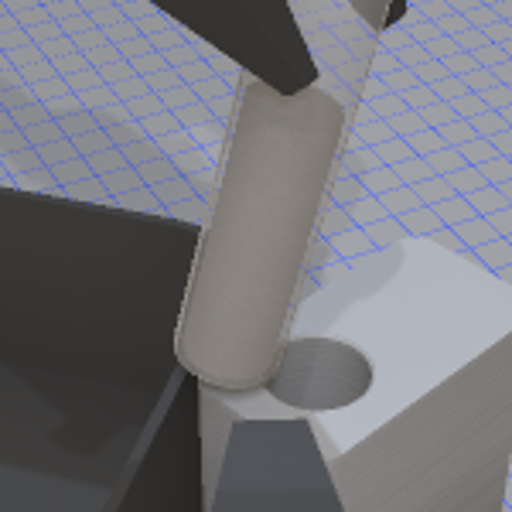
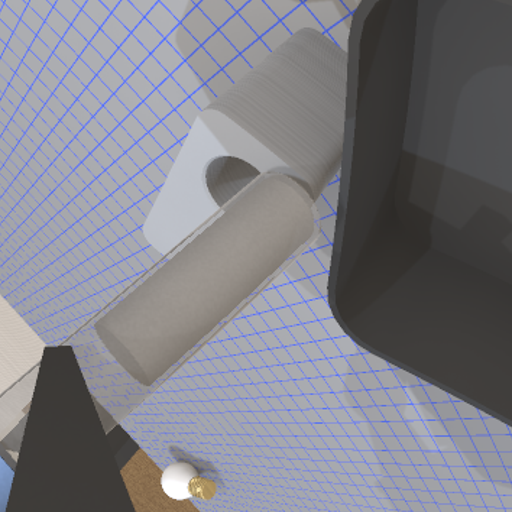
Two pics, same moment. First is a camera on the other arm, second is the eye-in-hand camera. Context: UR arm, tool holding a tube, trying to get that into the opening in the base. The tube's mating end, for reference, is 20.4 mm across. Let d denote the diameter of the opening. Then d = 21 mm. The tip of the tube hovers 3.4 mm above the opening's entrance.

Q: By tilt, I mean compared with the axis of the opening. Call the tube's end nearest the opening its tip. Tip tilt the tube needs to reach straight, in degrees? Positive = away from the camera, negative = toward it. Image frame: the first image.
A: +3°
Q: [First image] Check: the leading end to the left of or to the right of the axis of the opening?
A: left
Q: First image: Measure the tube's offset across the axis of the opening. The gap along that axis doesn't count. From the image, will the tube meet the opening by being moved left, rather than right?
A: No
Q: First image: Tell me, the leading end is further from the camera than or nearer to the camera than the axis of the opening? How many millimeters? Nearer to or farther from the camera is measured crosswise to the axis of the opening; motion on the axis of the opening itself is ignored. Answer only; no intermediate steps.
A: nearer, 0.2 mm
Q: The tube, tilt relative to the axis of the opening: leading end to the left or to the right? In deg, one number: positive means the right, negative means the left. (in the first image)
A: -13
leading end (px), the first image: (225, 357)
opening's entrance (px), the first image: (316, 370)
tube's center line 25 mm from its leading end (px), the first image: (255, 249)
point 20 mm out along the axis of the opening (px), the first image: (319, 288)
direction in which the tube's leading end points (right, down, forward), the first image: [-0.23, 0.74, 0.64]
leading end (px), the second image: (290, 205)
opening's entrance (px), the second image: (238, 192)
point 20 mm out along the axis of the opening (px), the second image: (196, 237)
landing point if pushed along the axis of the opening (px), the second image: (296, 197)
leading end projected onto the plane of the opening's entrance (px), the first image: (225, 370)
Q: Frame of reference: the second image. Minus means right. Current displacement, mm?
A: -11.7 mm
